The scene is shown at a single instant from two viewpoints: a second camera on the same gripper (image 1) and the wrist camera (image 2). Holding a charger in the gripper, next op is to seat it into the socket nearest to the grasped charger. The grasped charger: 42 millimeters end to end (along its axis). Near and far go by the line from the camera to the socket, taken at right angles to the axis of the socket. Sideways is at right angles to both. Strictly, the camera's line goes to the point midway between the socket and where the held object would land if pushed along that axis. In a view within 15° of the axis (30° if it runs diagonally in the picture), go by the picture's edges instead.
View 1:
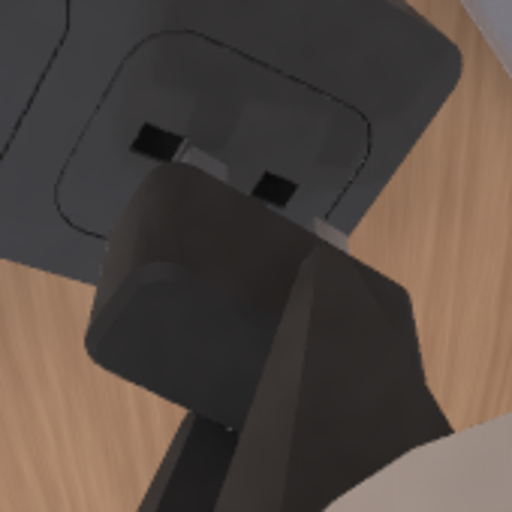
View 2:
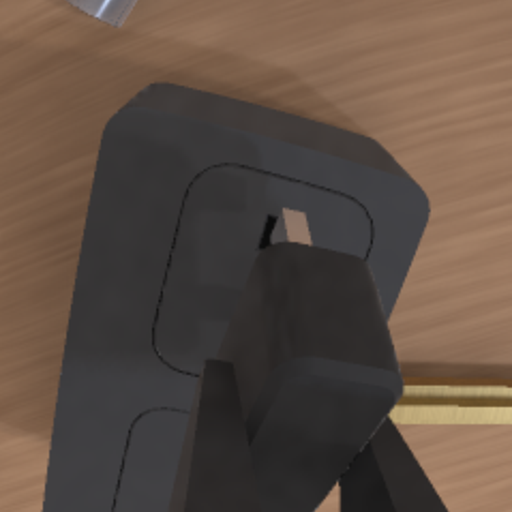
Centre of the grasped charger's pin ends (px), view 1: (264, 198)
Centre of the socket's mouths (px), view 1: (219, 168)
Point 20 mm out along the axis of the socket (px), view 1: (259, 241)
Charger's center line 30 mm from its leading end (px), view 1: (263, 323)
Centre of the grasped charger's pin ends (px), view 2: (267, 270)
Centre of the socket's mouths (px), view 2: (259, 288)
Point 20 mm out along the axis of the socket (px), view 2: (261, 336)
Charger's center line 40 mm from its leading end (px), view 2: (290, 455)
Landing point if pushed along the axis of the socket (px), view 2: (266, 259)
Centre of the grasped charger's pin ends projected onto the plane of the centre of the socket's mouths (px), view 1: (252, 179)
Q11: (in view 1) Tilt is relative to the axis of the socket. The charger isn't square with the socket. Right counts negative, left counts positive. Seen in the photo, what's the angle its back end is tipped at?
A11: 16°
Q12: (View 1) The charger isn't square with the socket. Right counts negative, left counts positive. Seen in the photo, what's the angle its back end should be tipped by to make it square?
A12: -16°
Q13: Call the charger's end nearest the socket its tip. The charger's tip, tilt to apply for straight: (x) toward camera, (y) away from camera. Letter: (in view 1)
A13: x
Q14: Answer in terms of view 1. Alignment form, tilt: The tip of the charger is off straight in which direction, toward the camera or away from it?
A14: The tip is off straight by 10° away from the camera.
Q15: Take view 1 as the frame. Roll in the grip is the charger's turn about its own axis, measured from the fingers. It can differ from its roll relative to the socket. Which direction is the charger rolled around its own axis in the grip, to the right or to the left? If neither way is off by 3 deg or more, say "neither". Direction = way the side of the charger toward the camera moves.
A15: neither
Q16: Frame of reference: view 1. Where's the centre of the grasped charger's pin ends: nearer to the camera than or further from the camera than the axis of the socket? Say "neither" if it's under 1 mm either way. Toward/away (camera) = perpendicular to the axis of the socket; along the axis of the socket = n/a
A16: Further
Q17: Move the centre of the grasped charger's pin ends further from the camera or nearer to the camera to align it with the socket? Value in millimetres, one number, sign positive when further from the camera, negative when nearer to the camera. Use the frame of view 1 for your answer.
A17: -4.9
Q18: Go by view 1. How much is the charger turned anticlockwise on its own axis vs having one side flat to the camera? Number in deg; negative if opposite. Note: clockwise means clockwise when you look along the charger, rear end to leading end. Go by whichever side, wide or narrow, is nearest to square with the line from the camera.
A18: -34
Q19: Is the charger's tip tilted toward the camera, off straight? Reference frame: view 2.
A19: Yes.
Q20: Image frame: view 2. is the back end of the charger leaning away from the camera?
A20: yes
